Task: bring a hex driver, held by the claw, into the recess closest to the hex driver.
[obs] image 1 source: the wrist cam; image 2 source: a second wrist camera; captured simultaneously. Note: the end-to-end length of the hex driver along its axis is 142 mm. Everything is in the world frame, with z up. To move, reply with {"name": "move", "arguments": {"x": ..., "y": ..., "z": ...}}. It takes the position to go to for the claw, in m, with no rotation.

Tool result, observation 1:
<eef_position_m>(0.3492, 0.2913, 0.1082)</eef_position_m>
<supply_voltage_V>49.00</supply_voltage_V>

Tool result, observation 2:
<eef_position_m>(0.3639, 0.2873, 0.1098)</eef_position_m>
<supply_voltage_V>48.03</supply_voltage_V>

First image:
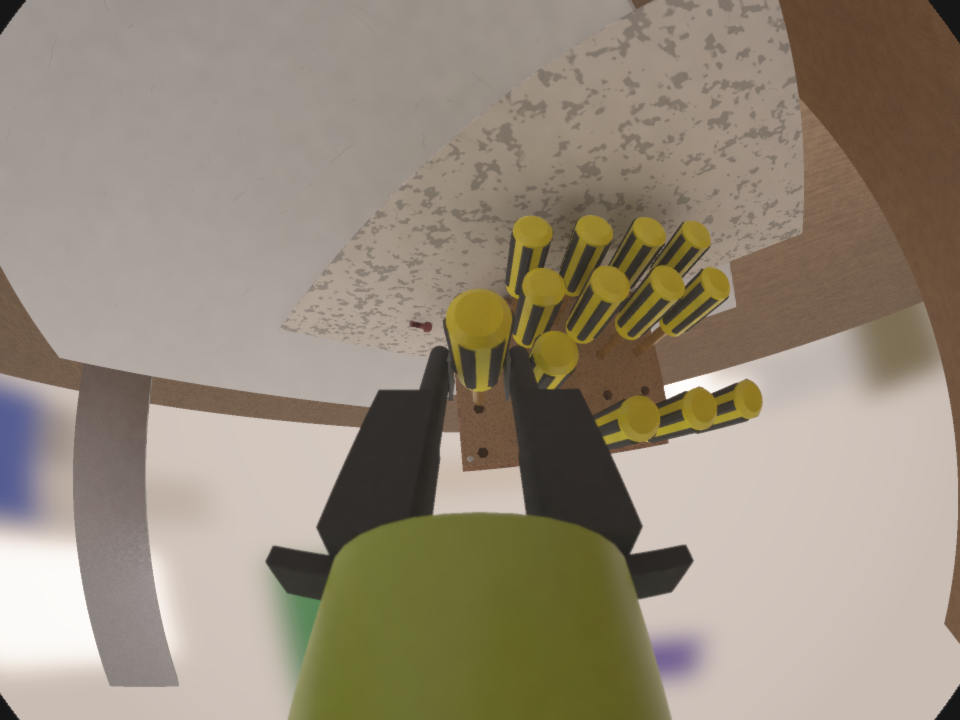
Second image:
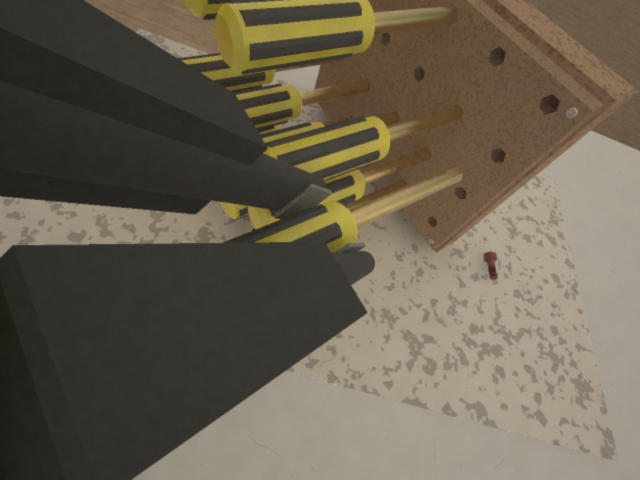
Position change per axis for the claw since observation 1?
(0.0147, -0.0040, 0.0016)
